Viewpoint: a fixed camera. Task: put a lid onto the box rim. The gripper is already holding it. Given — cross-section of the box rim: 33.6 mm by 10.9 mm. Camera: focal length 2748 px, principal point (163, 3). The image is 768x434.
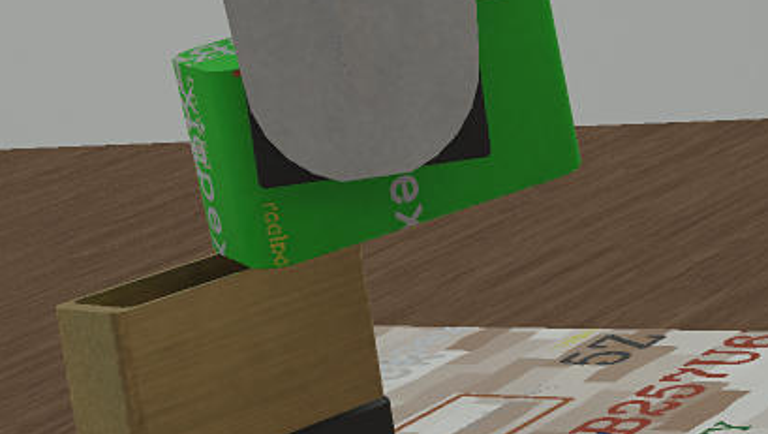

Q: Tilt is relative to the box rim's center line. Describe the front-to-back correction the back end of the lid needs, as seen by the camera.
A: Leaning away from the camera
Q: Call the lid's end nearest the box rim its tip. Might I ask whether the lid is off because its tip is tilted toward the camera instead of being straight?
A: No
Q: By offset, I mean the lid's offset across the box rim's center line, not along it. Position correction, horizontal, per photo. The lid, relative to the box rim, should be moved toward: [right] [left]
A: Left
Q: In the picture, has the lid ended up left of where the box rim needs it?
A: No
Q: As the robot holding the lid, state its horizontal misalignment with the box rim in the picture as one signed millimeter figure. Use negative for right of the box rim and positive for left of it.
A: -20.1 mm
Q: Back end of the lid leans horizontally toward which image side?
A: Left
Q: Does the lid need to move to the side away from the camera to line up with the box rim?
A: No
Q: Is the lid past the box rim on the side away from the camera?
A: Yes
